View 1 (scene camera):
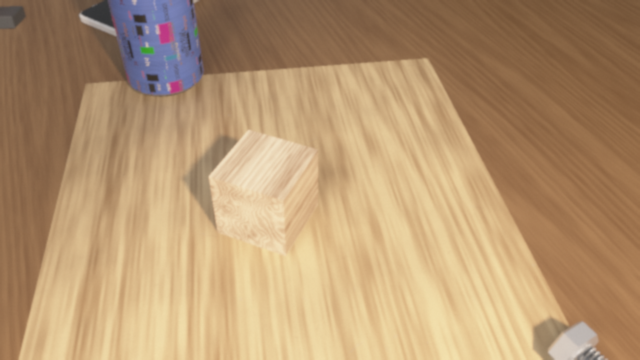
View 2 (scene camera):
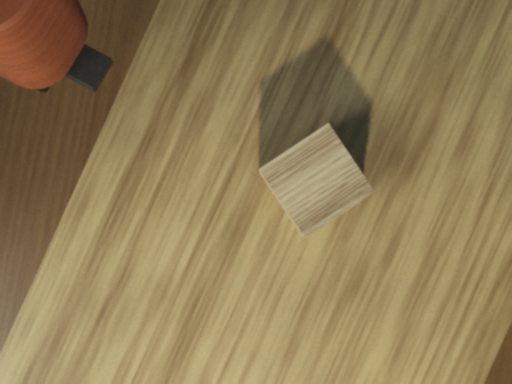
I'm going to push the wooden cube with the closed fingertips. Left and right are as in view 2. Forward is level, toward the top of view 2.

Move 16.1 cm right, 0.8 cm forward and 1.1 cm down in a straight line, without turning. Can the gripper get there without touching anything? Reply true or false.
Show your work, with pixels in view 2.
Path of the gripper's tip: [40, 74] to [326, 63]
Height above the table: 8.2 cm to 7.0 cm
Nothing is in the way.
Answer: true
